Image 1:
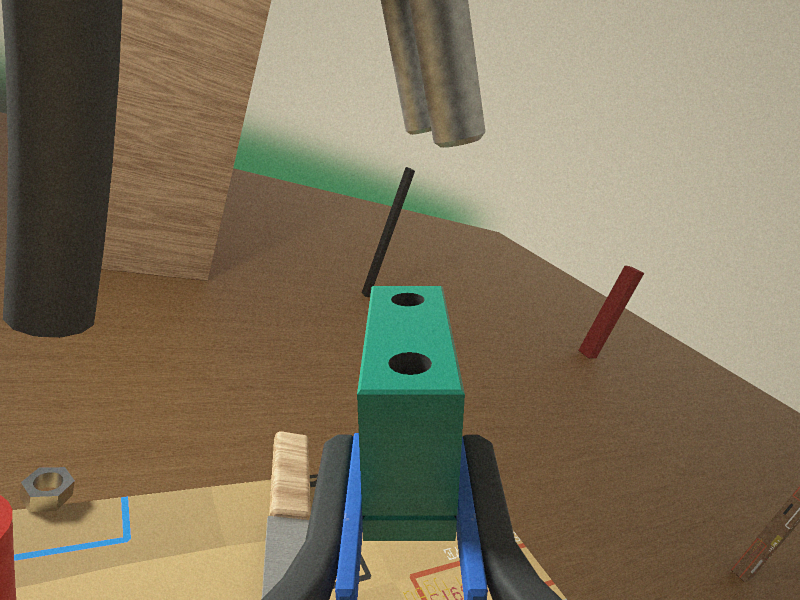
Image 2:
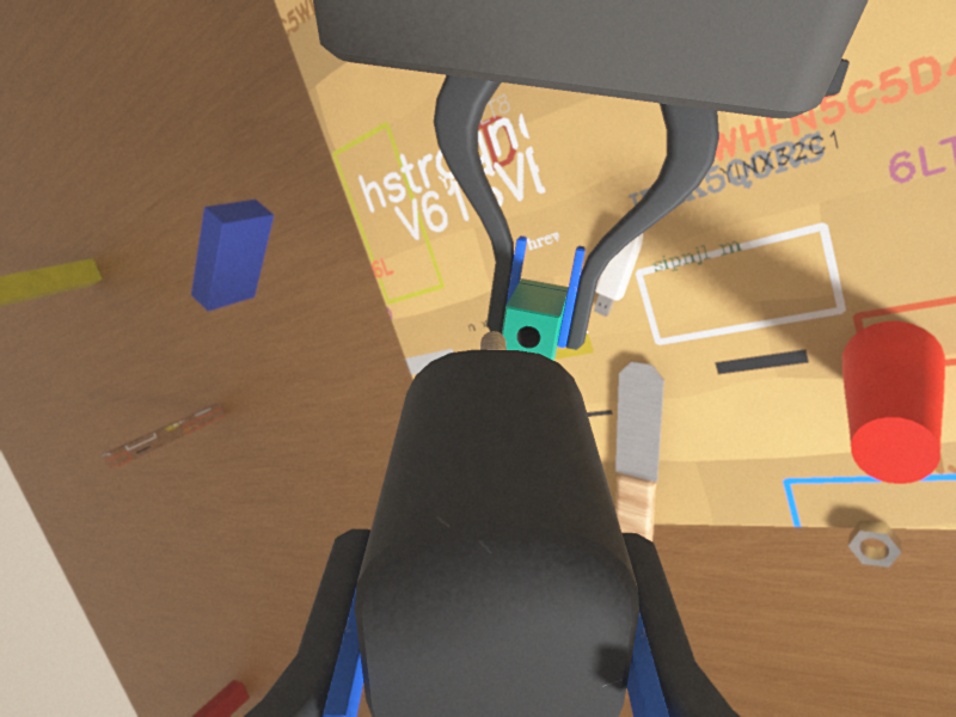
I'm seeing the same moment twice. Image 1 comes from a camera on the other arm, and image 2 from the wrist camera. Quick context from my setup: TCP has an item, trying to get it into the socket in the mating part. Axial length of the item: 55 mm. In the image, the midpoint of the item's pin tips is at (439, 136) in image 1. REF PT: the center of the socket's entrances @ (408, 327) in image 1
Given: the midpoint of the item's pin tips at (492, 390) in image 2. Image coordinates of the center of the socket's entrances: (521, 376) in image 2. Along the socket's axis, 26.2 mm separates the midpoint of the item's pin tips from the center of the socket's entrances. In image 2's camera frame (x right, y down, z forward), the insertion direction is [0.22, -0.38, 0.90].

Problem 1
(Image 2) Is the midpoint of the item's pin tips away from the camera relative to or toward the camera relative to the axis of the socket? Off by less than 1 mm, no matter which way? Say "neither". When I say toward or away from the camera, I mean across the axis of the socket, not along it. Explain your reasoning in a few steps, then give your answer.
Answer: Image 2: leading end at (492, 390), socket at (521, 376)
Image 1: leading end at (439, 136), socket at (408, 327)
Let g be the gap along the axis, d the offset away from image 2's camera, and s the offset to the right in image 2
s ≈ -4.4 mm
In image 2 it looks 4.2 mm out along the axis: 0.44 g + 0.9 d + 0.03 s = 4.2
In image 1 it looks 19.4 mm out along the axis: 0.89 g + 0.45 d + 0.08 s = 19.4
Solving: g = 26.2 mm, d = -8.0 mm
=> Toward
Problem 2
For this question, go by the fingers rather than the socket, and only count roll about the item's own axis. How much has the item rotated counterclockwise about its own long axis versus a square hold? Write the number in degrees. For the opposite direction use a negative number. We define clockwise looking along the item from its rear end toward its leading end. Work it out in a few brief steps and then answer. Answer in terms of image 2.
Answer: Across its leading end, its midline runs from (480, 390) to (504, 390)
Square in the fingers, that would run from (480, 389) to (504, 390)
So it's rolled about 0°
=> 0
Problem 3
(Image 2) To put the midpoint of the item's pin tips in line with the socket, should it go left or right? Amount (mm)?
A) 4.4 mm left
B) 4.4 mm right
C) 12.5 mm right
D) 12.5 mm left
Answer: B
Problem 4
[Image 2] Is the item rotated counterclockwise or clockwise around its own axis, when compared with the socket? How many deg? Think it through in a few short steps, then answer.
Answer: Across its leading end, its midline runs from (480, 390) to (504, 390)
Matched to the socket, that would run from (480, 388) to (504, 391)
So it's rolled about 7° counterclockwise
=> 7 deg counterclockwise
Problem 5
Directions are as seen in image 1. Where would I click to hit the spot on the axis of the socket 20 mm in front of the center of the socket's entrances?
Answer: (409, 181)
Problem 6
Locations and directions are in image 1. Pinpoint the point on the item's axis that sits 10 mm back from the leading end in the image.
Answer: (420, 26)
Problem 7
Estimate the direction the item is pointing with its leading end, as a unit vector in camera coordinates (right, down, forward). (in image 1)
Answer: [0.20, 0.90, 0.38]
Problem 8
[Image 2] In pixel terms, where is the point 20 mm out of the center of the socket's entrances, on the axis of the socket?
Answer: (506, 418)
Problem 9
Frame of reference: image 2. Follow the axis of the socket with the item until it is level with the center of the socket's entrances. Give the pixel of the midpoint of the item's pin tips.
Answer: (515, 338)
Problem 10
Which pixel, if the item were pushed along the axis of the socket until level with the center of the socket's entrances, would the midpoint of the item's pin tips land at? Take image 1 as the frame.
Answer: (432, 359)
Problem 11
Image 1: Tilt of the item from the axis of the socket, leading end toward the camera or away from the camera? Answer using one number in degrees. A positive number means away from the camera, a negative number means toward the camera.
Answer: -1
